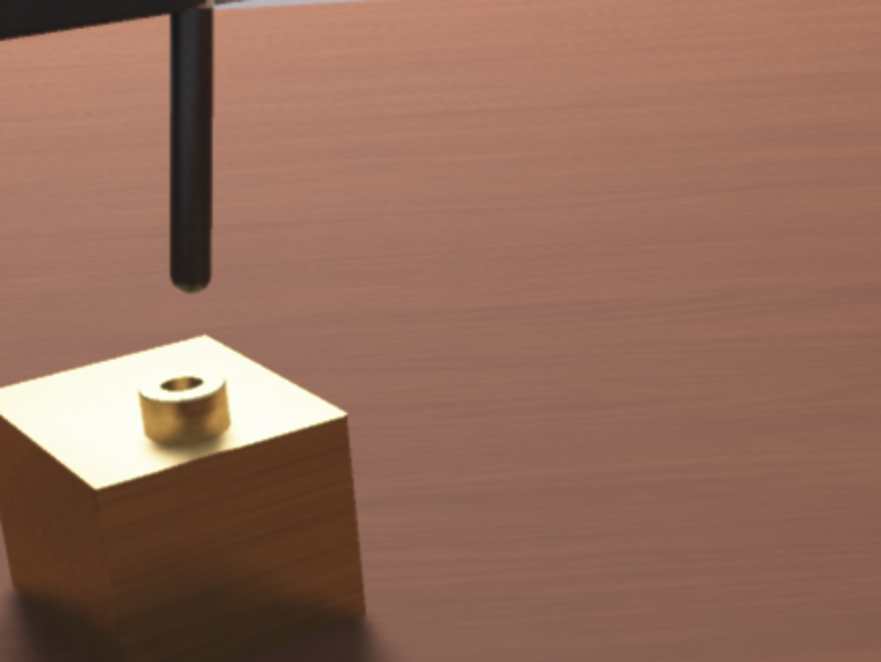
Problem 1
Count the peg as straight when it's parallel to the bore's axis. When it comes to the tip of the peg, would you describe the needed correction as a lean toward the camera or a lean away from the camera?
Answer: Away

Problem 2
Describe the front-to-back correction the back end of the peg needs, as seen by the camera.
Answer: Leaning toward the camera

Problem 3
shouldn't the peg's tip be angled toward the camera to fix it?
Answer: no

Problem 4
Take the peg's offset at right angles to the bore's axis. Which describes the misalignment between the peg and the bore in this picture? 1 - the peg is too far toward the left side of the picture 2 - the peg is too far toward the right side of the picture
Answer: 2

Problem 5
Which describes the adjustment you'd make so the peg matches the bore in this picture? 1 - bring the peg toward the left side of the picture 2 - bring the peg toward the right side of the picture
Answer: 1

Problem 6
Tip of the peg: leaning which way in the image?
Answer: Left

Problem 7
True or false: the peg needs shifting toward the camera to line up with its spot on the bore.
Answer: True

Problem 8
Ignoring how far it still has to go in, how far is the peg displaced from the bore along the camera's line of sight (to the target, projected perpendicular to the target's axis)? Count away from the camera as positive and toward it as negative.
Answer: +2.5 mm

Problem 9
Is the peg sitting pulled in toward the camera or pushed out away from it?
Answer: Pushed out away from the camera, 2.5 mm.
